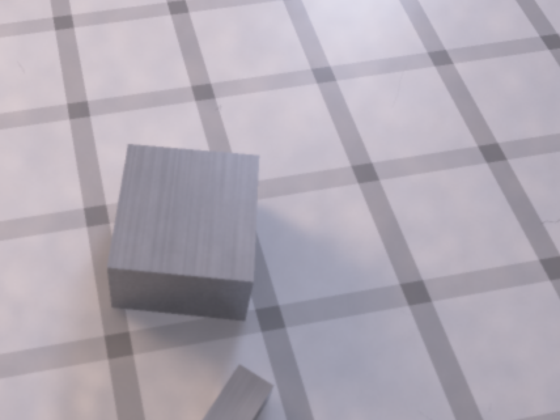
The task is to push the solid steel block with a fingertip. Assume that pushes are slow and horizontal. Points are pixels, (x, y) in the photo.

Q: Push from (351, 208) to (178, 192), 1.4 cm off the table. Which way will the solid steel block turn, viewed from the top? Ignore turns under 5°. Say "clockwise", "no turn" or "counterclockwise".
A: counterclockwise
